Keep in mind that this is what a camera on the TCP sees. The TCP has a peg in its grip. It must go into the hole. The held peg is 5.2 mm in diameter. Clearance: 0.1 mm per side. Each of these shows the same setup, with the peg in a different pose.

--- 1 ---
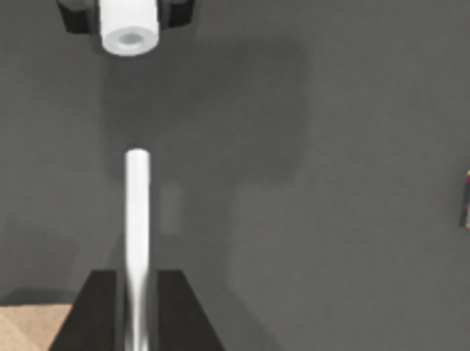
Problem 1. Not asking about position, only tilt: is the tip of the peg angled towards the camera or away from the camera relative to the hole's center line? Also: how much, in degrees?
towards, 2°
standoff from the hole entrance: 24 mm

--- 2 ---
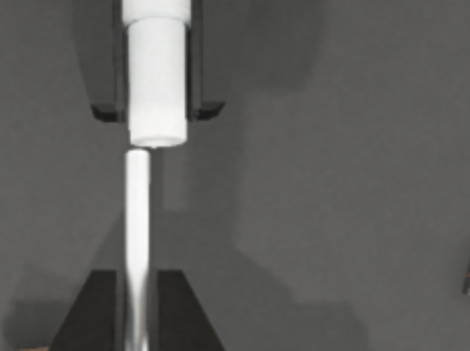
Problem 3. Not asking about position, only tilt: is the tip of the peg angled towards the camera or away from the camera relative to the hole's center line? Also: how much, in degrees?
away, 5°
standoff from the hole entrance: 2 mm

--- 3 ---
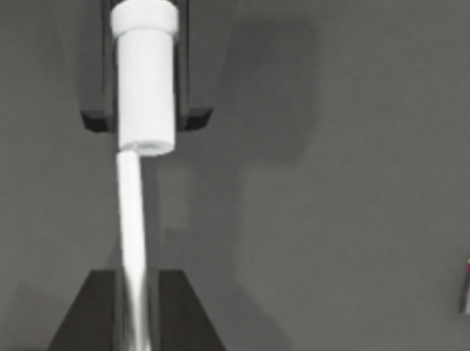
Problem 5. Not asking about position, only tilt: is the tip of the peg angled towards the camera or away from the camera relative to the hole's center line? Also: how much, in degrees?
away, 2°
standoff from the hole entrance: 1 mm

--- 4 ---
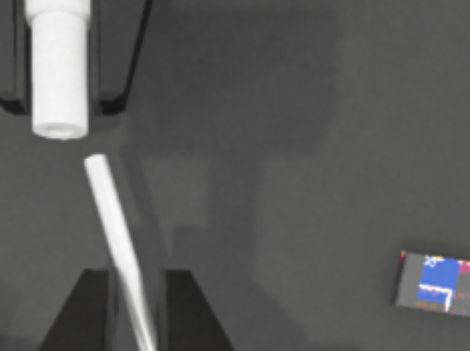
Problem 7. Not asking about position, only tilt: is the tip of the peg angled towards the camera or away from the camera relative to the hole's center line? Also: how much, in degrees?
away, 2°
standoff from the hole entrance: 7 mm

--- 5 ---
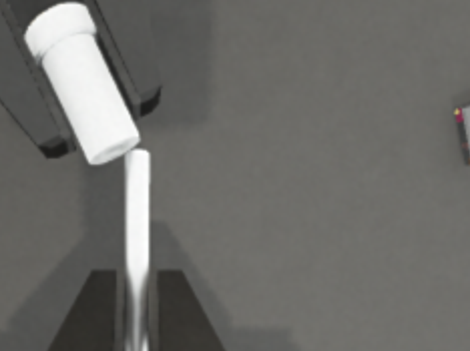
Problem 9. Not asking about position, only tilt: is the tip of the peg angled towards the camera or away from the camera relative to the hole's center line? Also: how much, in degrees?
away, 4°
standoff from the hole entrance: 2 mm

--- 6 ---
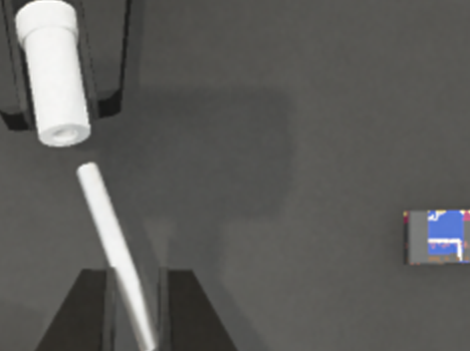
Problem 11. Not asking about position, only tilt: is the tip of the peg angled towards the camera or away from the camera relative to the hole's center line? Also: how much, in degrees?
away, 8°
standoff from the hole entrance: 10 mm

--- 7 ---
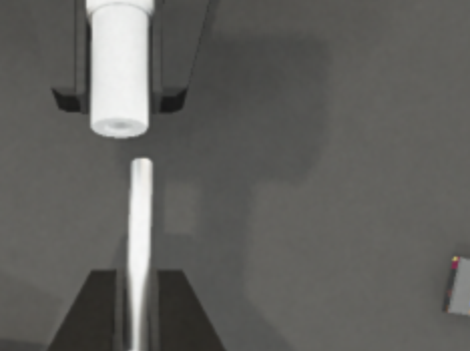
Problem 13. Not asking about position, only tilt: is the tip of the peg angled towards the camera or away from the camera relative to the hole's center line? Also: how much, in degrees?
away, 13°
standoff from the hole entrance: 5 mm

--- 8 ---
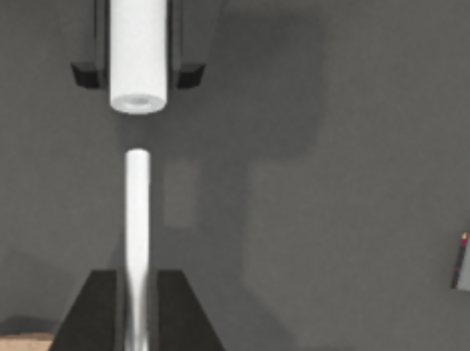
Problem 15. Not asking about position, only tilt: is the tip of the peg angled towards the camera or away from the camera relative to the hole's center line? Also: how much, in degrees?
0°
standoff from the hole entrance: 11 mm
